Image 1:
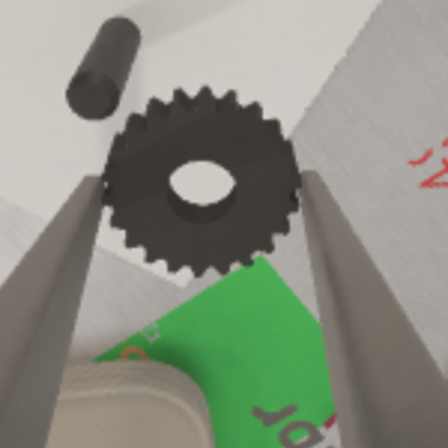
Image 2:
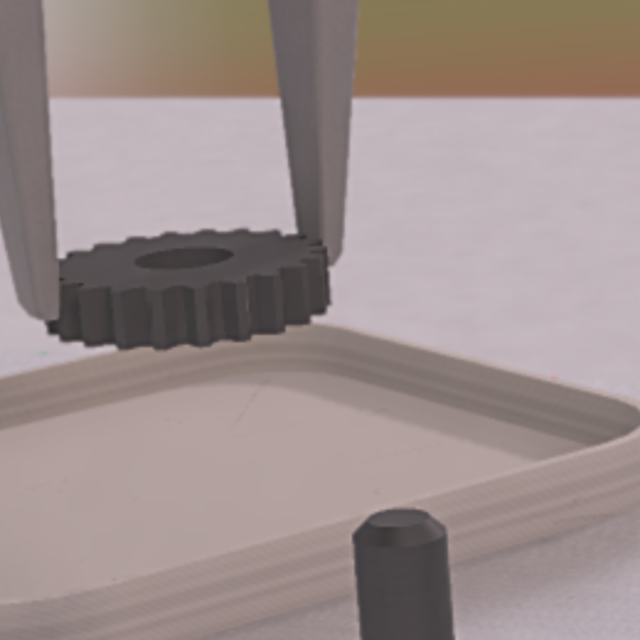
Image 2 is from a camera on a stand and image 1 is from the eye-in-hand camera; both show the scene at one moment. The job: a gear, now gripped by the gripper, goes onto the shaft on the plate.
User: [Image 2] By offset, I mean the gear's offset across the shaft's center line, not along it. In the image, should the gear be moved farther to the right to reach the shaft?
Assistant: Yes
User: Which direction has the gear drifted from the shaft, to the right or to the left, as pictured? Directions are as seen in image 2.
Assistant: It has drifted to the left.
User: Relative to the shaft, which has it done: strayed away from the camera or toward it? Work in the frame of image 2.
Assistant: toward
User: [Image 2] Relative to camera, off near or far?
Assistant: Near
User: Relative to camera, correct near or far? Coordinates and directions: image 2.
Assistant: Far
